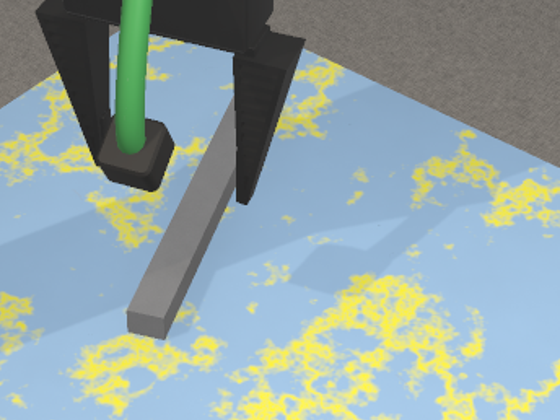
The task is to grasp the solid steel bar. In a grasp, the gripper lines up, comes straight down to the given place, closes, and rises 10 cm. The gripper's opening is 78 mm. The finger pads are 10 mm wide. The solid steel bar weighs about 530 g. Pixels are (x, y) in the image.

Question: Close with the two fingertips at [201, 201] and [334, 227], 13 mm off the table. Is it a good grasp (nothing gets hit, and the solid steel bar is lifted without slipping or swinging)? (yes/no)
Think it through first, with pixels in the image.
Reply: Way in: a finger hits the solid steel bar at [196, 202].
Answer: no
